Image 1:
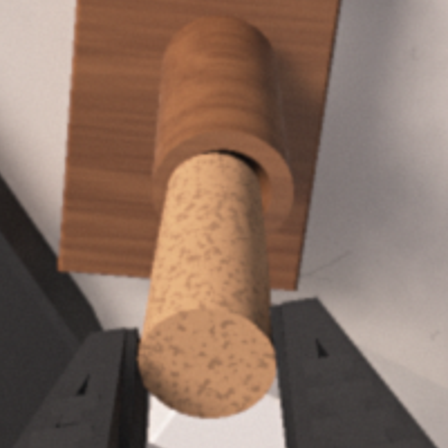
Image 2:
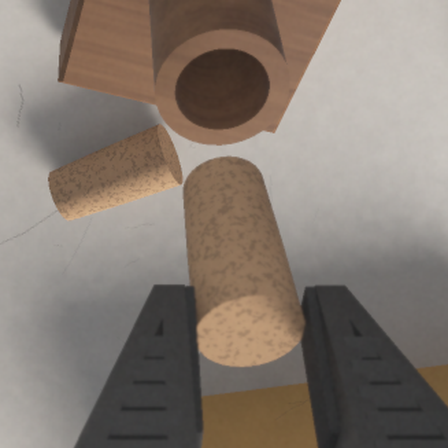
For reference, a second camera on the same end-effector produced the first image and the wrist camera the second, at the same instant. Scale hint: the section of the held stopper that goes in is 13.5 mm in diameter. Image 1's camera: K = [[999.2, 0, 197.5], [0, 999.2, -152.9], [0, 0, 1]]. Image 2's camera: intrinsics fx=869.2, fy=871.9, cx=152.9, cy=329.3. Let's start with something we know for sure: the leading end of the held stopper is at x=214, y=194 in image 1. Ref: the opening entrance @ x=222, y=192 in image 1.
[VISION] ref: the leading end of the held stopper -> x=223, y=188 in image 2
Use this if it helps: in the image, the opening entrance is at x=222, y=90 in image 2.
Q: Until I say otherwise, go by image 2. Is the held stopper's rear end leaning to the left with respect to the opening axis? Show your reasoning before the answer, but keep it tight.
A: Leading end at x=223, y=188
20 mm back along its center line: x=241, y=287
If it were straight, that would be at x=236, y=287
The difference has a component of 5.1 px to the right
At about 7.46 px/mm, that's 5.1 / 7.46 = 0.7 mm
Its rear end leans asin(0.7 / 20) = 2° that way, so its leading end points to the left
=> no
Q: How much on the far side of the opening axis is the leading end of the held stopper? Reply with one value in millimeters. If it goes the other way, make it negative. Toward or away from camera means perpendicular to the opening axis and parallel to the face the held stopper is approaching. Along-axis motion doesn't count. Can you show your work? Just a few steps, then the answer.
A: Image 2: leading end at x=223, y=188, opening at x=222, y=90
Image 1: leading end at x=214, y=194, opening at x=222, y=192
Let g be the gap along the axis, d the offset away from image 2's camera, and s the offset to the right in image 2
s ≈ -1.9 mm
In image 2 it looks 13.9 mm out along the axis: 0.58 g + 0.82 d + 0.01 s = 13.9
In image 1 it looks 0.2 mm out along the axis: 0.59 g - 0.76 d + 0.27 s = 0.2
Solving: g = 12.1 mm, d = 8.4 mm
=> 8.4
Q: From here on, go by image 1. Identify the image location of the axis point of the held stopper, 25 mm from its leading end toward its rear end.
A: x=207, y=342
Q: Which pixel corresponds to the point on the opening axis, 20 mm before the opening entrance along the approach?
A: x=225, y=292
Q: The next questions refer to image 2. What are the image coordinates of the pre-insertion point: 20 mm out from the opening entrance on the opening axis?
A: x=235, y=177
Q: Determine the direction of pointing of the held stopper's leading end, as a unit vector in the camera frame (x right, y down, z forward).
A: [-0.07, -0.77, 0.64]
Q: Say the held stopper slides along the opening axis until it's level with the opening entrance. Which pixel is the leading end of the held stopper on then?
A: x=216, y=137
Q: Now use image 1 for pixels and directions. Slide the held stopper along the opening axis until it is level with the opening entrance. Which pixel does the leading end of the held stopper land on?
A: x=213, y=140
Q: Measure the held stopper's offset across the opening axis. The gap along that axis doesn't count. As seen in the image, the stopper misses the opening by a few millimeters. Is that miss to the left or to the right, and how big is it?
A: To the left, 1.2 mm
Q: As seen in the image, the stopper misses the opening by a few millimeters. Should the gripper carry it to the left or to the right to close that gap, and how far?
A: To the right, 1.2 mm
